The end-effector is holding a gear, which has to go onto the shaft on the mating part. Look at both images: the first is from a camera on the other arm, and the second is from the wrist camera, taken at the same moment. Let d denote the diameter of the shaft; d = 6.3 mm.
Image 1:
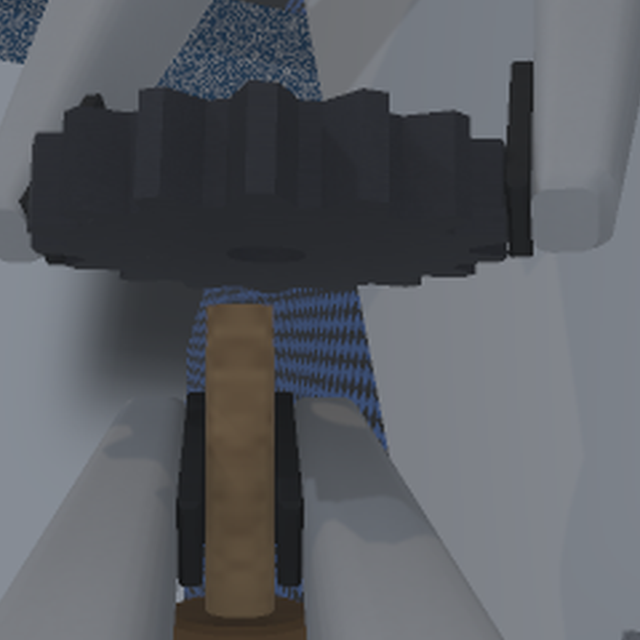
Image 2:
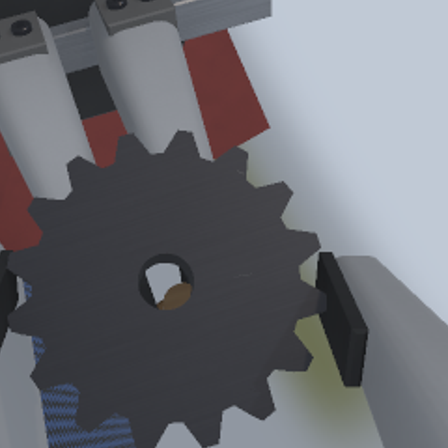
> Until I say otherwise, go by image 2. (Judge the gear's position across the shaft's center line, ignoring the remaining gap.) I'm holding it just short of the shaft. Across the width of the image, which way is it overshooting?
To the left.
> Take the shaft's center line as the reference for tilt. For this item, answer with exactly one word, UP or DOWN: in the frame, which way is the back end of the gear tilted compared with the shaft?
DOWN
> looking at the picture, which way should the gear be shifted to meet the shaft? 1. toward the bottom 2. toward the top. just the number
1
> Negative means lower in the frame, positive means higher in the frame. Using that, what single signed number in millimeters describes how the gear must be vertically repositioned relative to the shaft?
-1.3 mm
